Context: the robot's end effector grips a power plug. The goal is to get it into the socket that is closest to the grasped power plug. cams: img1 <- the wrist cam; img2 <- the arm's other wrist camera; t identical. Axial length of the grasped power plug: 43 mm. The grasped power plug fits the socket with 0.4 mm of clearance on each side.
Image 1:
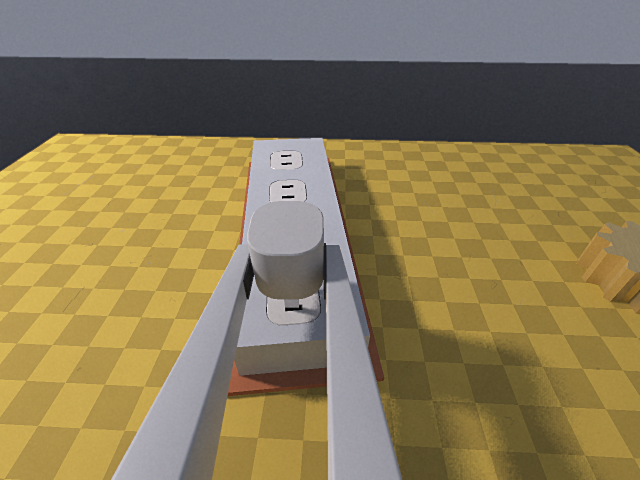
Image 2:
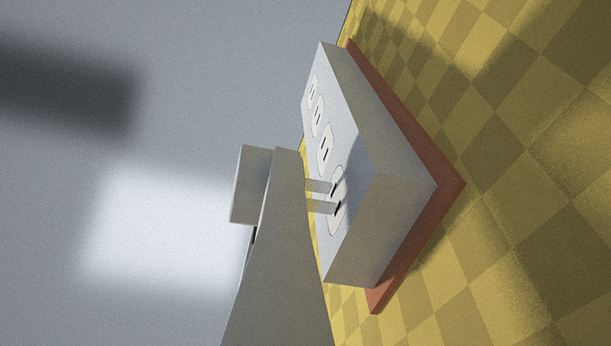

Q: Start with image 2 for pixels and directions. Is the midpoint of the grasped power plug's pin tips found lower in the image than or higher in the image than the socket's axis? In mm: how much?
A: 0.0 mm
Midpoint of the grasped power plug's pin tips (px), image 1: [293, 295]
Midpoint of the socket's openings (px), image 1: [293, 296]
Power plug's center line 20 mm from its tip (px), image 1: [290, 265]
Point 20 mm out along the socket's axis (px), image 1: [290, 266]
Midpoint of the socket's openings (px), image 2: [335, 199]
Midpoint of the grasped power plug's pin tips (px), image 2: [332, 198]
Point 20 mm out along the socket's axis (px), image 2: [291, 190]
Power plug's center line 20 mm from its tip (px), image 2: [288, 191]
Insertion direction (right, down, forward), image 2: [0.96, 0.20, 0.21]
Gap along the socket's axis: 1.3 mm
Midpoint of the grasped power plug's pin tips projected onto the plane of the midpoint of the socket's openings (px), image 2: [335, 199]
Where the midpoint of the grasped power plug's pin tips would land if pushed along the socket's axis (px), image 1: [293, 296]
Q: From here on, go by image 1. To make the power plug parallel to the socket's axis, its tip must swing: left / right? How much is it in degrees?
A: 0.5° left
